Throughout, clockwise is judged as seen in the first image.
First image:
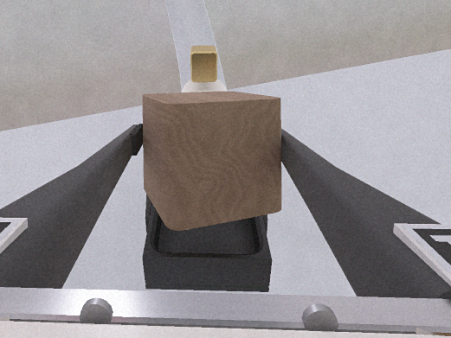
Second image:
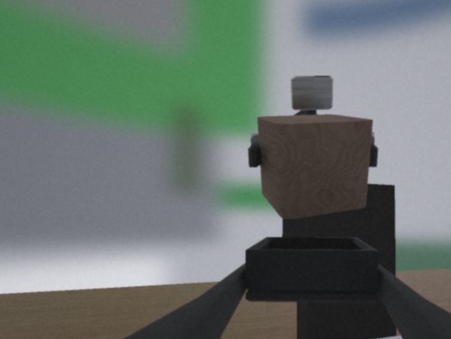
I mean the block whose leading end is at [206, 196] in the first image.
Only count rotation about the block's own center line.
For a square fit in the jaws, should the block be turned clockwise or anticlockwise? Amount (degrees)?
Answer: Clockwise, 23°
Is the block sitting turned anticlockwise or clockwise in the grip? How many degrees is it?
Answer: Anticlockwise, 23°
